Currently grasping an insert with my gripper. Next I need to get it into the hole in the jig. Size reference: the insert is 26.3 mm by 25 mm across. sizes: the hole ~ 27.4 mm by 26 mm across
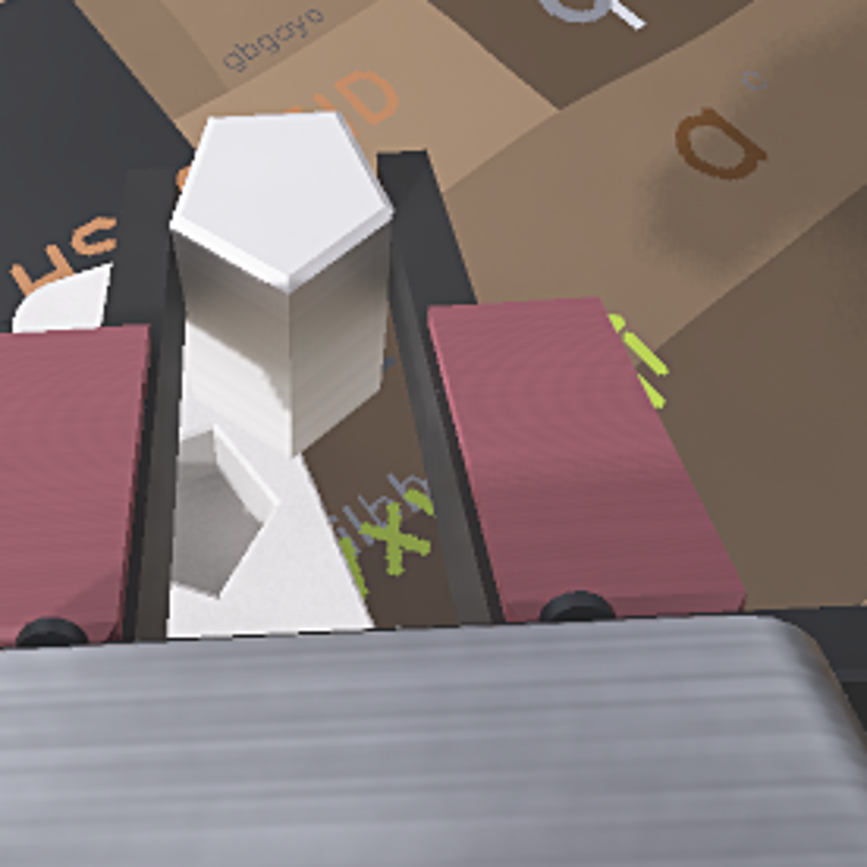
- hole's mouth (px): (189, 507)
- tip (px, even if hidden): (284, 369)
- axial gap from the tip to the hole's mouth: 41.3 mm
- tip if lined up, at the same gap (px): (170, 394)
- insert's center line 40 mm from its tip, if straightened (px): (281, 213)
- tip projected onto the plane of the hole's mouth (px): (287, 484)
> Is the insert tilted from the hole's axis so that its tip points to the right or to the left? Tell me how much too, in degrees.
0°
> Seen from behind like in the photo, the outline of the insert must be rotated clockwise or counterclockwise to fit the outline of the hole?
counterclockwise
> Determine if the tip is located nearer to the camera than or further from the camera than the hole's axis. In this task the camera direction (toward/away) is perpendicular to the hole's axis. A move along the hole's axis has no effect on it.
further
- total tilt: 0°
